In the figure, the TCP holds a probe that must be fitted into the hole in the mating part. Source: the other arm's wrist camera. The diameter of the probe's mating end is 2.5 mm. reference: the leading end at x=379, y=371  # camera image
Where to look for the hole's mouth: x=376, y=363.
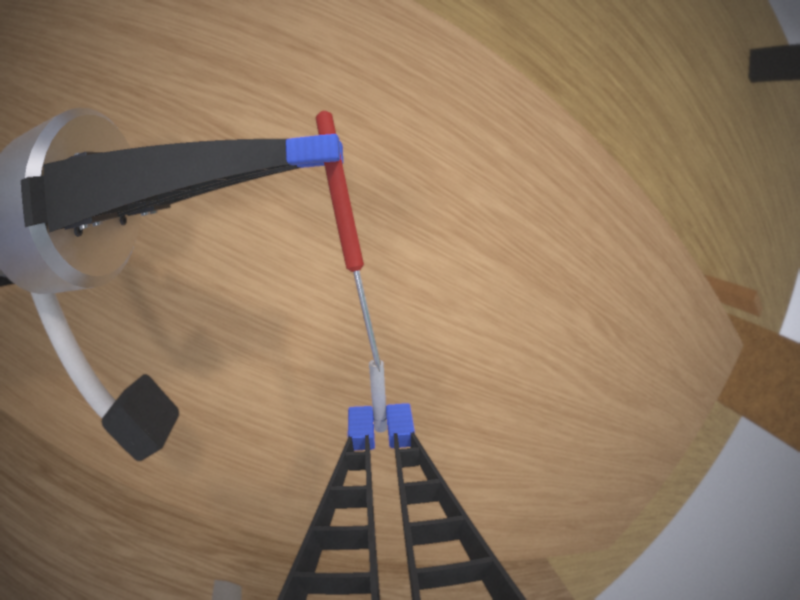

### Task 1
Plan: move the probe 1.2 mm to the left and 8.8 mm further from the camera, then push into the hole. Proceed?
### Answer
Not yet. Swing the probe's tail end 10 degrees to the right and 18 degrees nearer to the camera, pivoting on its leading end. Then make that move, and guide it straight in.
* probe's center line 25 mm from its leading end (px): x=364, y=305
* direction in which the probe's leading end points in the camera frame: [0.22, 0.97, 0.09]
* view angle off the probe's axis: 74 degrees
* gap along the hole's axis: 1.7 mm
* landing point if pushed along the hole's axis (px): x=380, y=375
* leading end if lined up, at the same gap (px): x=375, y=359
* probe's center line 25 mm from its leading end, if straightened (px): x=376, y=309
